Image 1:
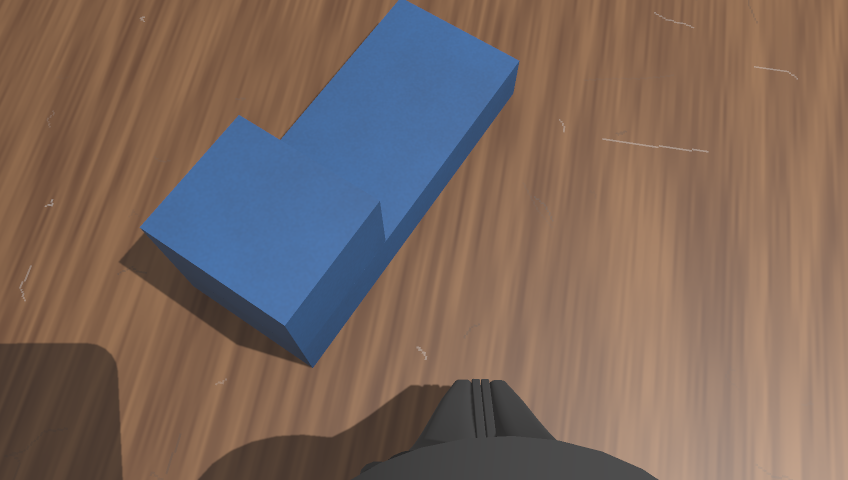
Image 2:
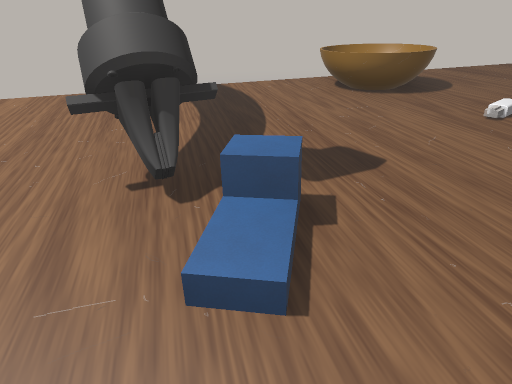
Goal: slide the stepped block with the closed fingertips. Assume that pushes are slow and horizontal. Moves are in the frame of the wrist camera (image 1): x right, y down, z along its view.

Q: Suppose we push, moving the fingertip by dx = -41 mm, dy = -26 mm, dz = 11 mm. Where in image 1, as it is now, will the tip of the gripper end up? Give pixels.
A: (292, 285)

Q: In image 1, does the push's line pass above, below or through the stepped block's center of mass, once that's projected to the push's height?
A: Below it

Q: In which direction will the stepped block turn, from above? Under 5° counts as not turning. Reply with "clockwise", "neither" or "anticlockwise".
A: clockwise

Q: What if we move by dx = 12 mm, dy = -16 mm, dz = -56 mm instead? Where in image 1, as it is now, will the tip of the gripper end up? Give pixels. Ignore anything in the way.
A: (599, 392)

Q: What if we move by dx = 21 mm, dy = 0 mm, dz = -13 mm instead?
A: (593, 428)

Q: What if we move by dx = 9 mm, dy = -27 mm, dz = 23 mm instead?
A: (508, 277)
